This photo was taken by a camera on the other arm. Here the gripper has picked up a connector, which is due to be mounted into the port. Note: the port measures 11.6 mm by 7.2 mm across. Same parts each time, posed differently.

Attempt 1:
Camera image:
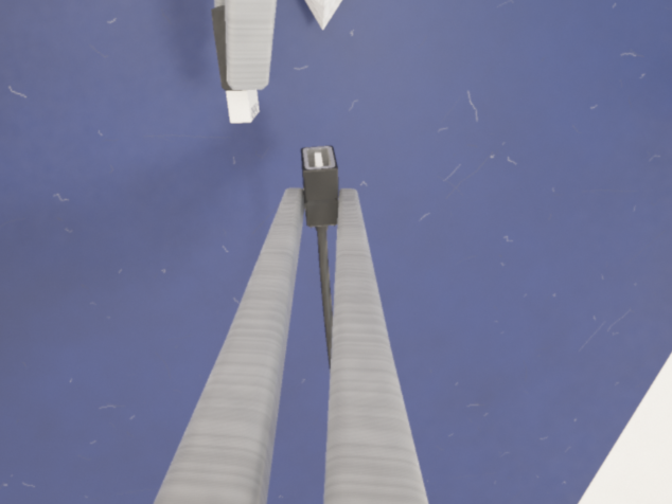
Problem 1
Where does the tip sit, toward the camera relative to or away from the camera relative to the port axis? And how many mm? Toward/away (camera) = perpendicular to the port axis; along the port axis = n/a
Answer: away, 8.5 mm

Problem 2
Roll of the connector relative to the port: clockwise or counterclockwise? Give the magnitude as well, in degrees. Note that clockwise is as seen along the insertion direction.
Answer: clockwise, 12.3°

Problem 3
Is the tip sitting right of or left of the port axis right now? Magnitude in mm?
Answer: left, 22.8 mm

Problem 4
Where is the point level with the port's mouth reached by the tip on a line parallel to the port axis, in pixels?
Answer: [249, 150]

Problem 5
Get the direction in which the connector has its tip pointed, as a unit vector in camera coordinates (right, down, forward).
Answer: [0.07, 0.88, 0.46]

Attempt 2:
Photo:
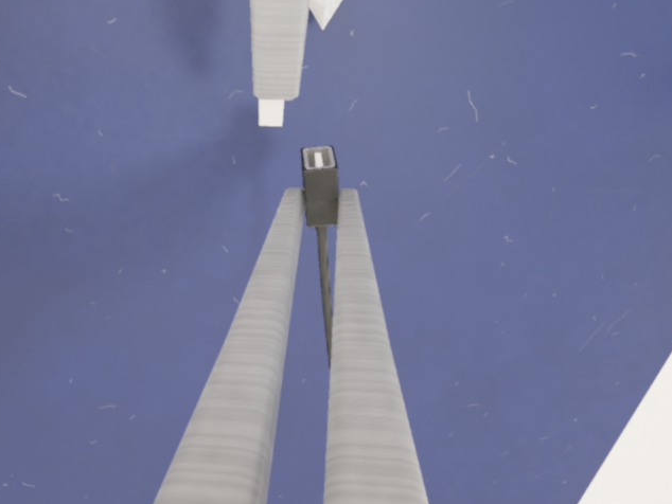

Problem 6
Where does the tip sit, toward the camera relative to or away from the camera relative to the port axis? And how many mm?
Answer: toward, 4.5 mm

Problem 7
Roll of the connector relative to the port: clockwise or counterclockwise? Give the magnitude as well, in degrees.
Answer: counterclockwise, 0.3°

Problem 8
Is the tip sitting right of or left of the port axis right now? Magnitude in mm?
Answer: left, 14.2 mm

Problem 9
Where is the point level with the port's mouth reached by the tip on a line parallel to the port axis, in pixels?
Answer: [275, 167]

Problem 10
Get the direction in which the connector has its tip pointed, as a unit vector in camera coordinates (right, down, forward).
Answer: [-0.09, 0.72, 0.69]

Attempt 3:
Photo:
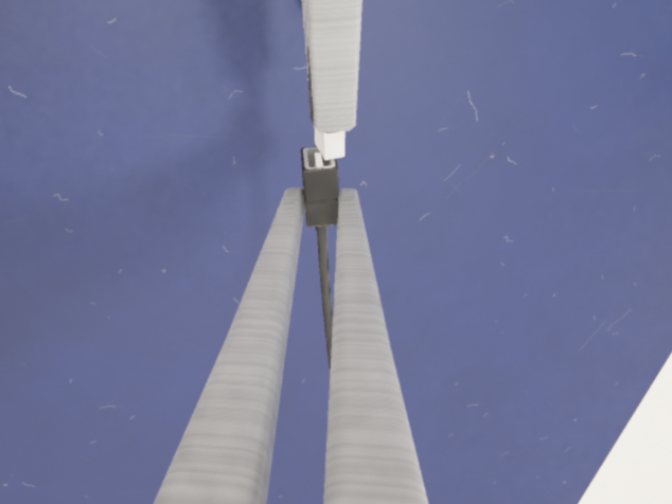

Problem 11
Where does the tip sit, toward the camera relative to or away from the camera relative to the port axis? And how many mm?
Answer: away, 2.8 mm

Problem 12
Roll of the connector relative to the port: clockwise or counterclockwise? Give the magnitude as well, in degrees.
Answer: counterclockwise, 12.4°

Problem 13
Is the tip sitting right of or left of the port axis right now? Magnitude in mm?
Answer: right, 3.7 mm

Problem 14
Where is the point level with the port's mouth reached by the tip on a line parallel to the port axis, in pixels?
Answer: [329, 152]

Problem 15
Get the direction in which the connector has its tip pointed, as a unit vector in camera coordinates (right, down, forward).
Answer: [0.05, 0.78, 0.63]

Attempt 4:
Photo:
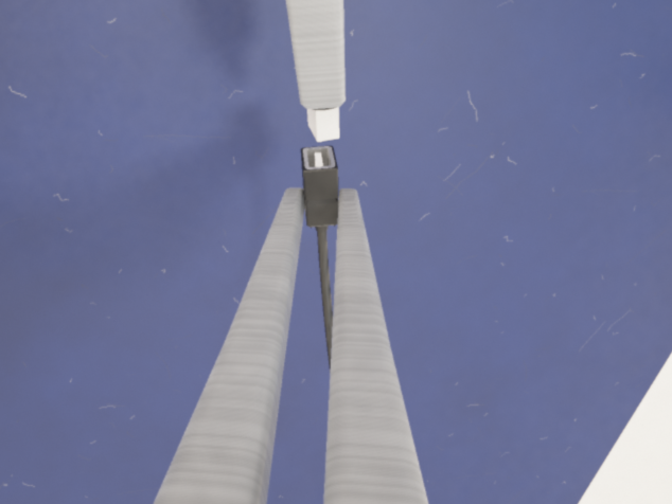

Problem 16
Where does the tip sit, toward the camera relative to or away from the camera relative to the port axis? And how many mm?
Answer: toward, 6.5 mm

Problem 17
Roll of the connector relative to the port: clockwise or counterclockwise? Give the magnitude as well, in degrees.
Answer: counterclockwise, 9.9°

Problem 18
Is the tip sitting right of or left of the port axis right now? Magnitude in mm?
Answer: right, 1.8 mm

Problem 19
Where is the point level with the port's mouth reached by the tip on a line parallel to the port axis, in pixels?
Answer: [324, 167]

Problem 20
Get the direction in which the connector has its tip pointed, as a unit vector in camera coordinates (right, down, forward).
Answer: [0.07, 0.79, 0.61]

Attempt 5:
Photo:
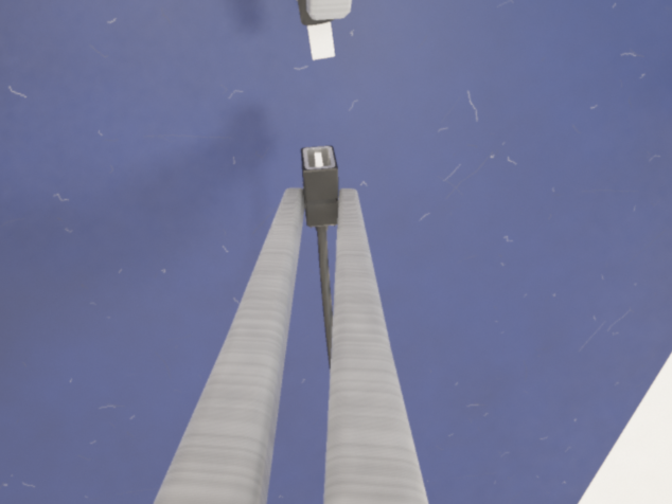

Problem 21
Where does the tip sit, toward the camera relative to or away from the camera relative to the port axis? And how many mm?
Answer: away, 14.0 mm

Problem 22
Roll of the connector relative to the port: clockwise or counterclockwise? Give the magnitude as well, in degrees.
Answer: clockwise, 2.7°

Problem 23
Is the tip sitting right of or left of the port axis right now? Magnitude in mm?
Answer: right, 2.6 mm

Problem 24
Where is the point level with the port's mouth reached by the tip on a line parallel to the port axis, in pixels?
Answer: [325, 136]

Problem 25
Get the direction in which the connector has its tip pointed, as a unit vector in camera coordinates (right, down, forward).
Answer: [0.17, 0.81, 0.56]

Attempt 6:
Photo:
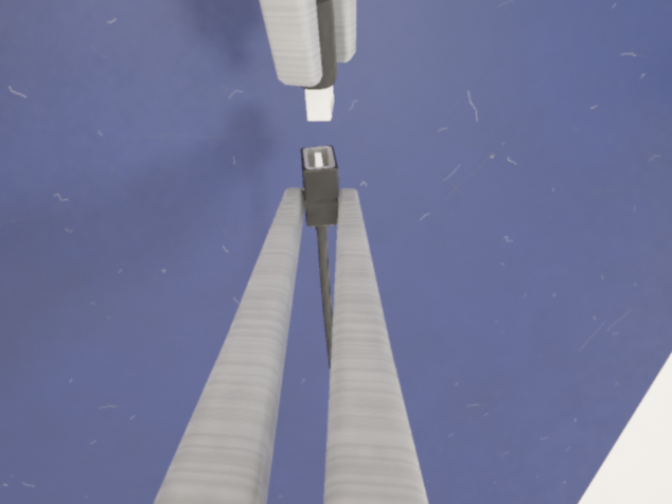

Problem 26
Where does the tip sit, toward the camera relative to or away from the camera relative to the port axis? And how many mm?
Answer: toward, 1.7 mm

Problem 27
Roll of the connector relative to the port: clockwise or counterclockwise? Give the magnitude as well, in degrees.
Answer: clockwise, 11.4°

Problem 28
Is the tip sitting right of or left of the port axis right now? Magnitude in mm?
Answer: right, 1.3 mm

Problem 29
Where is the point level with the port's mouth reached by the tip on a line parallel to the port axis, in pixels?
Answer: [322, 160]

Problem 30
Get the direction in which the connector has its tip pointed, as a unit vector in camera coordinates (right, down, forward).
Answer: [0.10, 0.80, 0.60]

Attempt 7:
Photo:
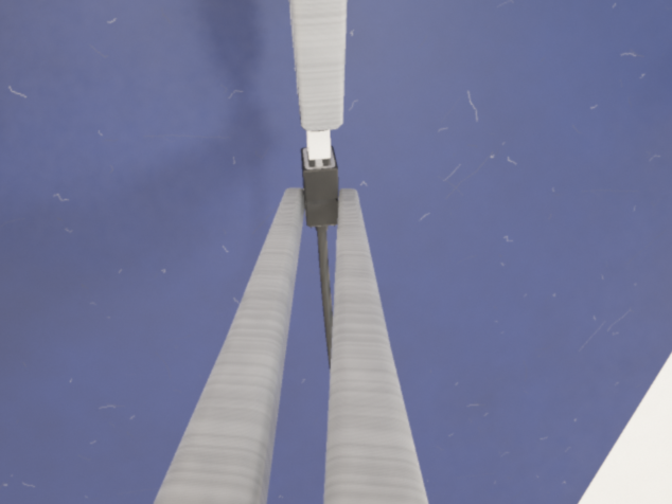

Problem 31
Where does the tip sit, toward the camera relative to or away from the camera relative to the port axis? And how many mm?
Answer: 0.0 mm

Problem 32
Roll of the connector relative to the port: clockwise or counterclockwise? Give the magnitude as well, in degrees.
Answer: 0.0°

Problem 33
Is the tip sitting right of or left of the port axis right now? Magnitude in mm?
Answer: 0.0 mm

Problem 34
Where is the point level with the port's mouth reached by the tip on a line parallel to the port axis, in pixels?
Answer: [318, 157]

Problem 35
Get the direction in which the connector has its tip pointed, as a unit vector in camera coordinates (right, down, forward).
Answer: [0.06, 0.81, 0.59]

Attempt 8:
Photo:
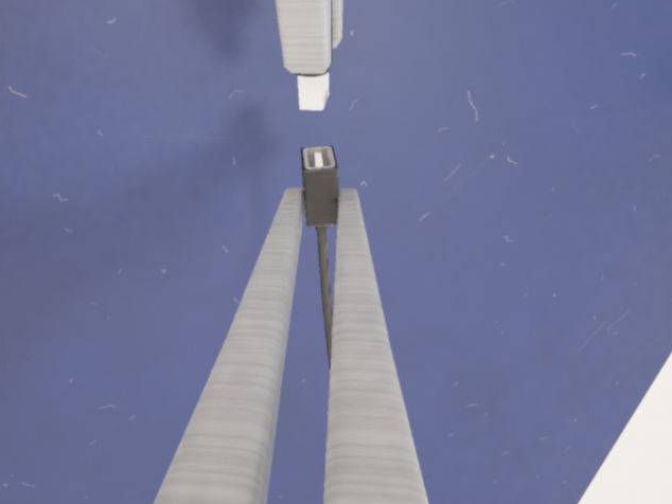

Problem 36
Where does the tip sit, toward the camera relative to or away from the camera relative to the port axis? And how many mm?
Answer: toward, 3.8 mm

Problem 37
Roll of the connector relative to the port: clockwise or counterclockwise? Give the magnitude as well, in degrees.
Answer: clockwise, 15.3°

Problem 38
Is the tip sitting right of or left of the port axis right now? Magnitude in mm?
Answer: left, 0.5 mm

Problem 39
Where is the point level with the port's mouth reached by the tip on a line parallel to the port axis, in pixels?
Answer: [317, 163]

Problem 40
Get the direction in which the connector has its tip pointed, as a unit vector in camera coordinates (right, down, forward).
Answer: [0.06, 0.81, 0.59]
